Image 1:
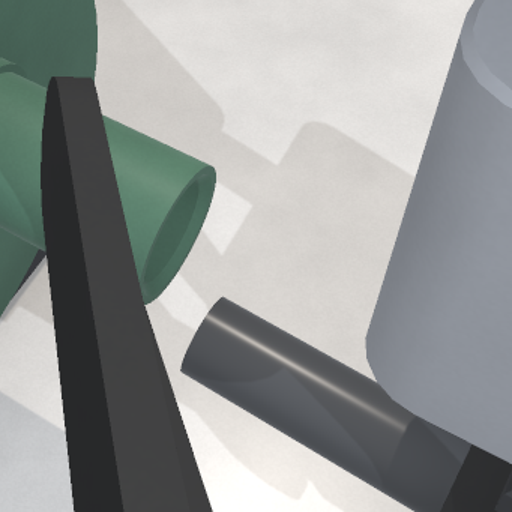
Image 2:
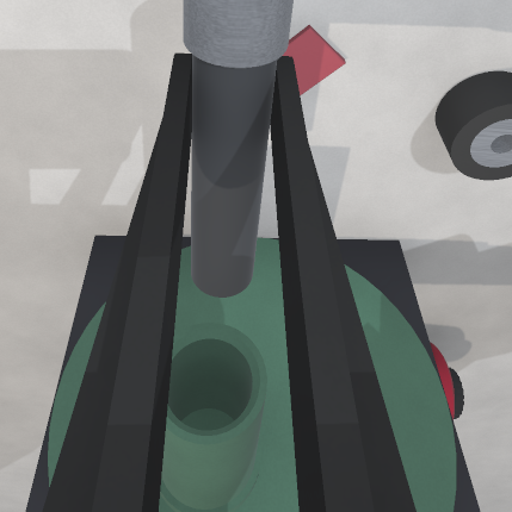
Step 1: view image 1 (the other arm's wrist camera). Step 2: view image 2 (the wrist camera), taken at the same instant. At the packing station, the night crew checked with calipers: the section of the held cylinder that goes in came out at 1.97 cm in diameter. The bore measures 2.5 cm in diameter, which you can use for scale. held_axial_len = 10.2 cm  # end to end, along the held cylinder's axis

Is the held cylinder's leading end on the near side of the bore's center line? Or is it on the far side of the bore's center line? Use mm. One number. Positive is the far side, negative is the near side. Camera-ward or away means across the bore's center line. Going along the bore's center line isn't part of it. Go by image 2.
29

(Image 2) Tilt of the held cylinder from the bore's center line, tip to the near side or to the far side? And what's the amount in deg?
2° to the near side

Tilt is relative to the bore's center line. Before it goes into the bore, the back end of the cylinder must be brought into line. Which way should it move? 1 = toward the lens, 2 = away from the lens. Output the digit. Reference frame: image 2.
1

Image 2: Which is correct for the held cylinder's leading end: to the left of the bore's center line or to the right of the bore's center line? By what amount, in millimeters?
3 mm right

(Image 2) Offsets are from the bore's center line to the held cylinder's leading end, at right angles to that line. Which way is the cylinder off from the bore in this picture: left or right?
right

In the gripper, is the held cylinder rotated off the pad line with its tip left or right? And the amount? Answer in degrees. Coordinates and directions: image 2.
1° left
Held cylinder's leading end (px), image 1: (202, 334)
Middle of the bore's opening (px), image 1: (178, 235)
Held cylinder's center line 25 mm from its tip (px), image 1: (304, 393)
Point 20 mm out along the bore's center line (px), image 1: (264, 279)
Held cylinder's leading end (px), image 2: (222, 269)
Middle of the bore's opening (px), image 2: (208, 378)
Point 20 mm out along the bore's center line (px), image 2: (209, 341)
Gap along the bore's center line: 10 mm
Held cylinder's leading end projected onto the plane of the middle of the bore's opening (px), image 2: (221, 287)
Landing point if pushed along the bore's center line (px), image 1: (165, 314)

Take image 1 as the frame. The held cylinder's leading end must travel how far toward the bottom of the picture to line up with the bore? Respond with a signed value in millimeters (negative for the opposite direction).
-17

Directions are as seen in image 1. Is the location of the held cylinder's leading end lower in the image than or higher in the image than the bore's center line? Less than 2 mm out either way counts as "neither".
Lower
